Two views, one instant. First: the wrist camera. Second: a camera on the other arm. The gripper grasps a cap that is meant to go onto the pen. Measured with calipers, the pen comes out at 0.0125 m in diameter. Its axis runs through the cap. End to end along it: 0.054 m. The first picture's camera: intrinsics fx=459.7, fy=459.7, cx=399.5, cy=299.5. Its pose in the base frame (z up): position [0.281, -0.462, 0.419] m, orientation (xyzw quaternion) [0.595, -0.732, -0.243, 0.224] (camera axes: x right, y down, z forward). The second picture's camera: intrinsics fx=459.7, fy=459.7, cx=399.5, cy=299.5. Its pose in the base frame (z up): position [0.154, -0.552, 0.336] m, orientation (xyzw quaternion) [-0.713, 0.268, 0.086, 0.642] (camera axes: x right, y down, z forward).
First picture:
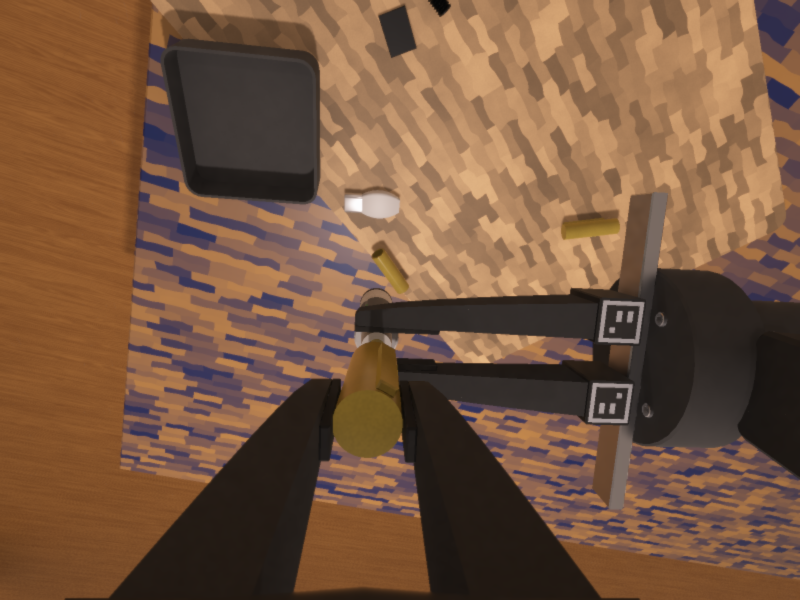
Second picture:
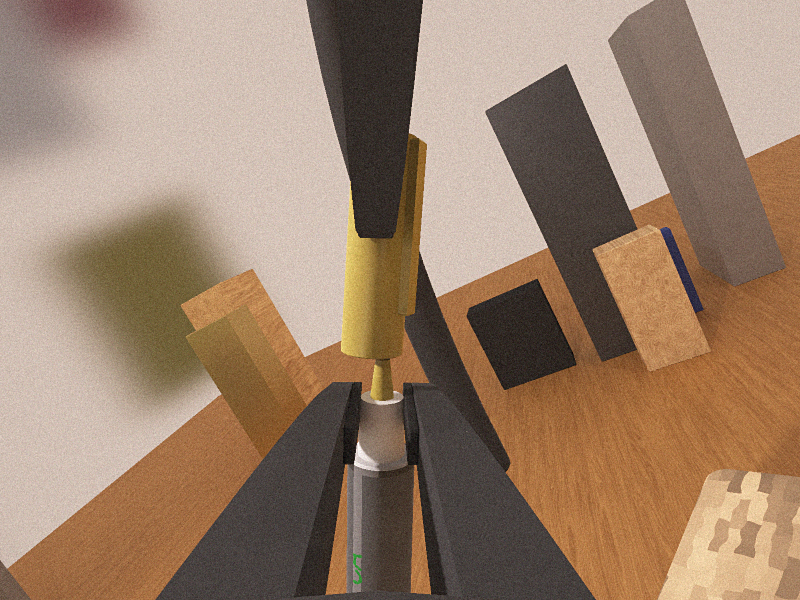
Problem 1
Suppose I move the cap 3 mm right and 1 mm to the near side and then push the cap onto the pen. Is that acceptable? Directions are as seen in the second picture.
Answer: Not yet. Tilt the cap's tail end 3° left, pivoting on its leading end. Then make that move, and slide it straight on.
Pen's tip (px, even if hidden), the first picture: (376, 354)
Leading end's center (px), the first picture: (373, 364)
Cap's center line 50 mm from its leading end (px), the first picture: (368, 417)
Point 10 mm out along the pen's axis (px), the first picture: (376, 363)
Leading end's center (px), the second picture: (371, 351)
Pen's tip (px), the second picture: (382, 358)
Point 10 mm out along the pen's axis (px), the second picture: (383, 320)
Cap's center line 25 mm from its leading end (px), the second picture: (377, 255)
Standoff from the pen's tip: 2 mm
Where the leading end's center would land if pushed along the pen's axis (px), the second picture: (371, 357)
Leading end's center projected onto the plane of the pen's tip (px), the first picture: (373, 362)
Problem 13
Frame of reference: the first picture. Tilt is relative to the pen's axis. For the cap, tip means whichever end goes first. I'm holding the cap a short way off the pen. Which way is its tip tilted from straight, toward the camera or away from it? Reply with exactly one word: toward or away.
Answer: away
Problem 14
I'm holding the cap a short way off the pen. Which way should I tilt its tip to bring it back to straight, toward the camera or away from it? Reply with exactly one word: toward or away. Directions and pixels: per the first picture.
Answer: toward
